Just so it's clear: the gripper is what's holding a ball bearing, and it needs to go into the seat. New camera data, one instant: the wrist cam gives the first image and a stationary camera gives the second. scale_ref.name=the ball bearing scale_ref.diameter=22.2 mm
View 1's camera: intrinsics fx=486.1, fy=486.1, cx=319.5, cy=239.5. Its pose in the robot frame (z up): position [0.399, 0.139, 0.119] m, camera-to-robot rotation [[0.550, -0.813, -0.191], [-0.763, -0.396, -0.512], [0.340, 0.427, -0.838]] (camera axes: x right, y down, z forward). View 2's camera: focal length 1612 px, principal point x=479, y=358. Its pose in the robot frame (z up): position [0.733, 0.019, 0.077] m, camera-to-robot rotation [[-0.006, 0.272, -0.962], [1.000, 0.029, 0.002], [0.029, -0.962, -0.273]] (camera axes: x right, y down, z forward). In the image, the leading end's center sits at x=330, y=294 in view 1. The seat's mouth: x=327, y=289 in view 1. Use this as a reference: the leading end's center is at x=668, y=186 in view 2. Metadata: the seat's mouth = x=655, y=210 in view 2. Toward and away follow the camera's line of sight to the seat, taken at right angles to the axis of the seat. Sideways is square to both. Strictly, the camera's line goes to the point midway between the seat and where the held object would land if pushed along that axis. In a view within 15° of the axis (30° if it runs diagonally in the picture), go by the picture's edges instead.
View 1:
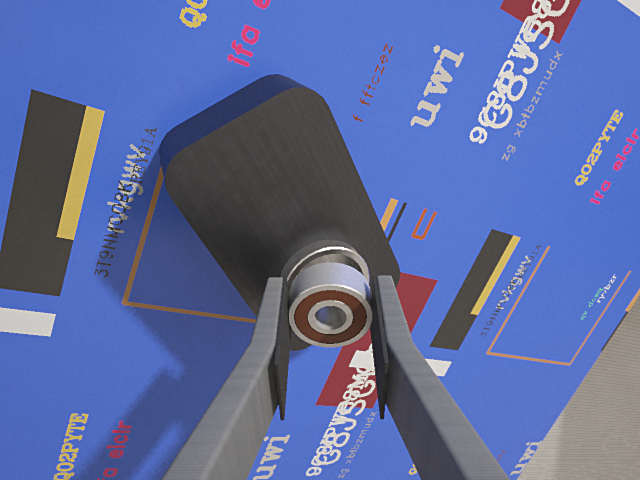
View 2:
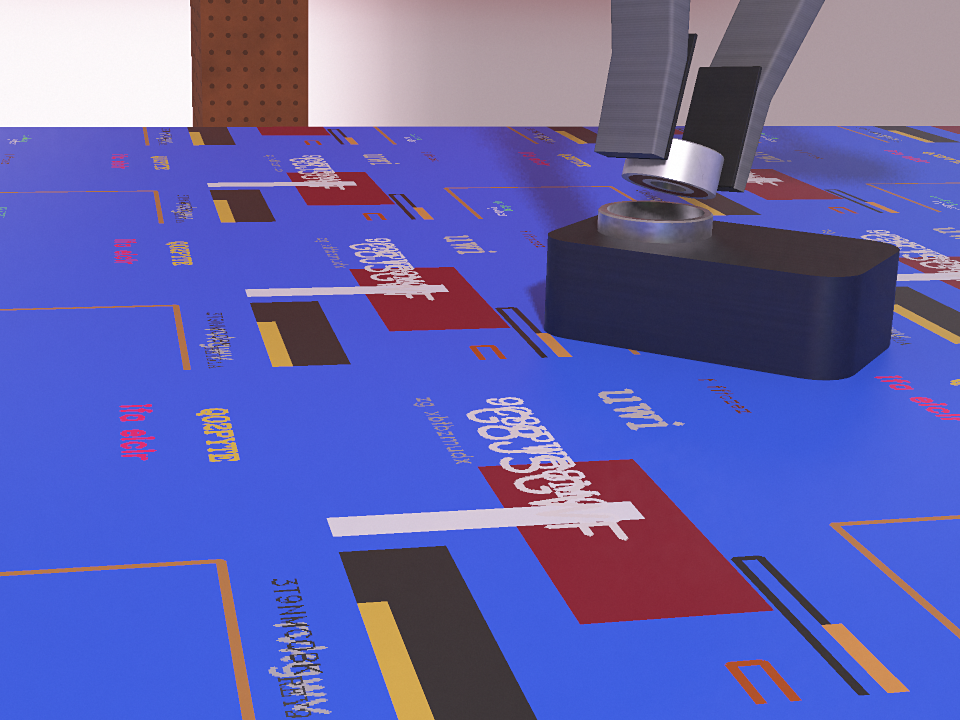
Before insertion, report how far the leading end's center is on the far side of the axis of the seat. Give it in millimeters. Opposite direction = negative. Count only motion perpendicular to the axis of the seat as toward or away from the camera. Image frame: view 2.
0
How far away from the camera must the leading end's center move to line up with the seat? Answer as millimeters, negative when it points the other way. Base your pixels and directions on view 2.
0
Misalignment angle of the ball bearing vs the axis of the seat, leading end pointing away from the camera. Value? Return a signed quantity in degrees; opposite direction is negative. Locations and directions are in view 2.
-19
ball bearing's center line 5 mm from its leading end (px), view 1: x=330, y=307
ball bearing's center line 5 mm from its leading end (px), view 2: x=673, y=165
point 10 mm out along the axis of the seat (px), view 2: x=658, y=167
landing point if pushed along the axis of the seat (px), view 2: x=666, y=211
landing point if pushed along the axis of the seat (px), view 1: x=322, y=284
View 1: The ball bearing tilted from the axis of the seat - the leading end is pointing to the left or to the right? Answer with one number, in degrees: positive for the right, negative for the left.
21
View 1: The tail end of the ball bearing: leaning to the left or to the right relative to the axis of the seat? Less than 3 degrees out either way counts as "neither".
left
